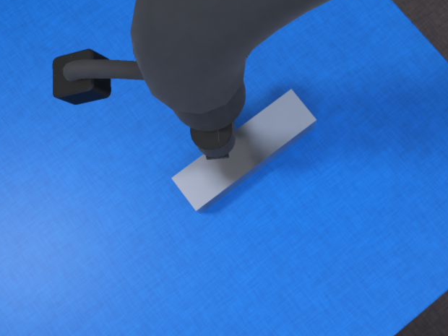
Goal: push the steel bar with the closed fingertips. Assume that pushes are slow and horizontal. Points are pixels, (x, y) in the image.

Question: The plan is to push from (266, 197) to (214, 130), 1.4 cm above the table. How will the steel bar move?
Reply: It slides, and turns clockwise by about 45° (seen from above).
